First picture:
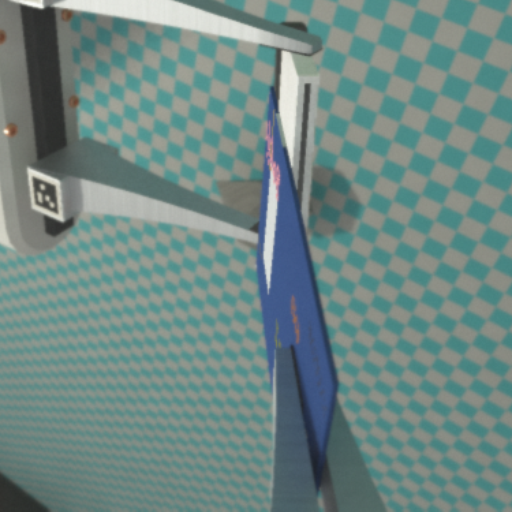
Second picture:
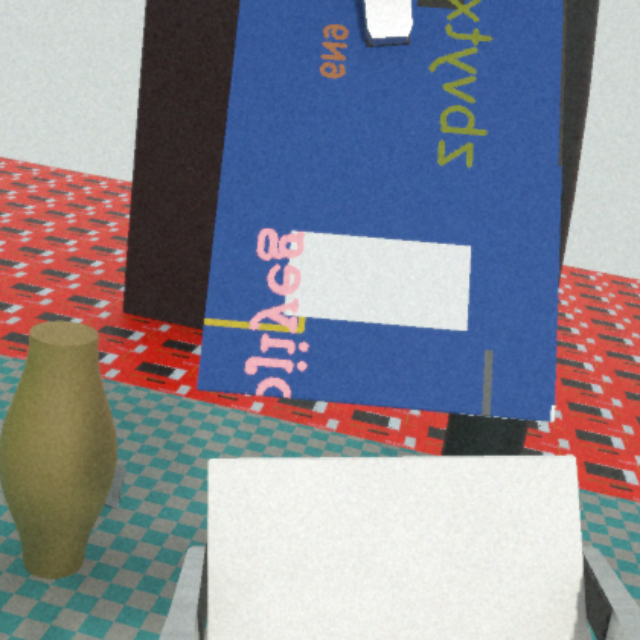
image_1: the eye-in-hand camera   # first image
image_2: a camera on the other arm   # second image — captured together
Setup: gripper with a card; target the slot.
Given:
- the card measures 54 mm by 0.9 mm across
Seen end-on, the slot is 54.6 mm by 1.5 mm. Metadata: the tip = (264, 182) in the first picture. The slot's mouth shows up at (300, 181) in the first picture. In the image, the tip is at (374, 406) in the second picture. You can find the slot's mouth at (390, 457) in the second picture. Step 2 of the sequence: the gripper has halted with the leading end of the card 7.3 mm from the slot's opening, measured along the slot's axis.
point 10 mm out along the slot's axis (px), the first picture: (305, 200)
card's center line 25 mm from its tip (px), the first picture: (274, 246)
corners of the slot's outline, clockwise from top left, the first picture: (304, 86), (310, 86), (297, 264), (291, 264)
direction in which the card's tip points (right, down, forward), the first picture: [0.00, -0.57, 0.82]
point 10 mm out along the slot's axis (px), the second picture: (388, 396)
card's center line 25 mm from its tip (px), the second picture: (385, 248)
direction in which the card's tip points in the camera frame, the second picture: [-0.09, 0.98, -0.19]
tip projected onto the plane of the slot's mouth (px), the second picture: (375, 454)
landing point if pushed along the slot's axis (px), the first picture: (262, 169)

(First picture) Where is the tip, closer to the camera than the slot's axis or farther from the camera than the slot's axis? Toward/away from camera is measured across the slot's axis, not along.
closer

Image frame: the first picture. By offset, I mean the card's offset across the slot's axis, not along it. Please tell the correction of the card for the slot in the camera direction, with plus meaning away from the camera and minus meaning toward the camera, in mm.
+6 mm

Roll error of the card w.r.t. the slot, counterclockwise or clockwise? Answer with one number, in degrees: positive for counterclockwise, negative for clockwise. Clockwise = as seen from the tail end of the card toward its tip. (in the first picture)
-1

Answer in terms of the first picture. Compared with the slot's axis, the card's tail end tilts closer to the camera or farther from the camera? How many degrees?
6 deg farther

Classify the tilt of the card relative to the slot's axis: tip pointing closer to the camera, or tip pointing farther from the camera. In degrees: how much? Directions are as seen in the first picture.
6 deg closer

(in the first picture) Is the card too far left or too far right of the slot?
left

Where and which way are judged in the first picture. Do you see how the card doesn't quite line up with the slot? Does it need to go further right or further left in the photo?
It needs to go further right.
